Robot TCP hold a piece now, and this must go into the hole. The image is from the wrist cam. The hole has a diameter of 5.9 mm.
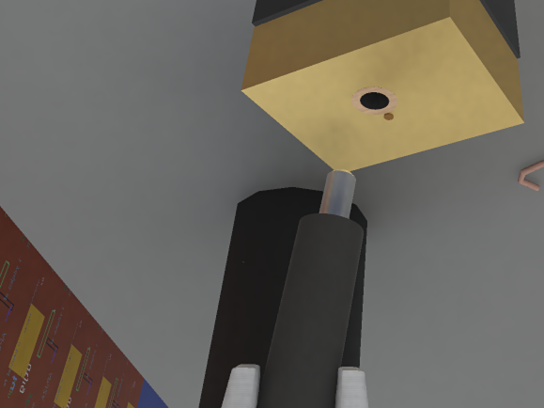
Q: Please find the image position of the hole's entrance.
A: (374, 100)
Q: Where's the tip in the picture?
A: (342, 173)
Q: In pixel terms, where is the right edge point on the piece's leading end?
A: (352, 175)
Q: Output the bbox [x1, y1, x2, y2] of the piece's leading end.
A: [332, 168, 352, 178]
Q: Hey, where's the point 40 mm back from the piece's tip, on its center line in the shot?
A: (296, 399)
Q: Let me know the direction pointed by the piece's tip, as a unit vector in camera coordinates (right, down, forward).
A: [0.12, -0.81, 0.58]
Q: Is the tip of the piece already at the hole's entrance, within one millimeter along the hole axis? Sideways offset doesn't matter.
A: No
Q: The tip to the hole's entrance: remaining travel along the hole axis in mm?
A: 16.1 mm
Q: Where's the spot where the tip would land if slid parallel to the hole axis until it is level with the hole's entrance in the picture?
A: (348, 105)
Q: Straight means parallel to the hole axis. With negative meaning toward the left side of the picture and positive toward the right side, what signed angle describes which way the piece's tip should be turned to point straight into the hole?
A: -5.8°
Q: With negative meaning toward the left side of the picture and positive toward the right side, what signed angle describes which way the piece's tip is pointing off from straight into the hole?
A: +5.8°
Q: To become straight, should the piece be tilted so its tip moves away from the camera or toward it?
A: It should be tilted so its tip moves away from the camera.
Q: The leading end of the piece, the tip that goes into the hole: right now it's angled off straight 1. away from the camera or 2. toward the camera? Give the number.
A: 2
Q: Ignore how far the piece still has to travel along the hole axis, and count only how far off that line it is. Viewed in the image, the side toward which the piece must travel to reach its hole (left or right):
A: Right
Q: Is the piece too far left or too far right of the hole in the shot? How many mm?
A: Left, 5.2 mm
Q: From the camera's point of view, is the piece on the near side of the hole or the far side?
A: The far side.
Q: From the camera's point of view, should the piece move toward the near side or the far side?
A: Toward the near side.
